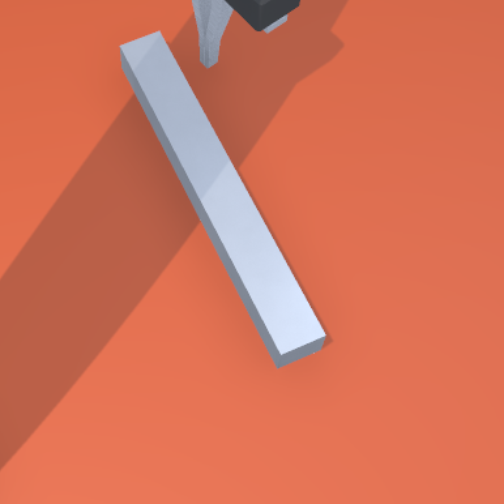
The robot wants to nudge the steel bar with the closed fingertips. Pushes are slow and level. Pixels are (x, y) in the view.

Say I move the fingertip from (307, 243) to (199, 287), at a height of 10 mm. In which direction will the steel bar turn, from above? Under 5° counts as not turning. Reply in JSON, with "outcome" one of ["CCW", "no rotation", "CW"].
{"outcome": "CW"}

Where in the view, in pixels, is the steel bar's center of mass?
(214, 189)

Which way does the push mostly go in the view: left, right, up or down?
left
